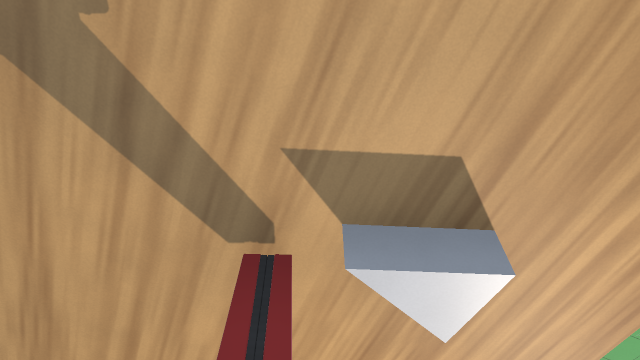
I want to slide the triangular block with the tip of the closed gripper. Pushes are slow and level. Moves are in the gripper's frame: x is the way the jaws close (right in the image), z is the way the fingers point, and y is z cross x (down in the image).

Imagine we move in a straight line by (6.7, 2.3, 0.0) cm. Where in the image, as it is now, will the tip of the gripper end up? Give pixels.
(444, 308)

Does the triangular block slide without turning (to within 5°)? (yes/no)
no
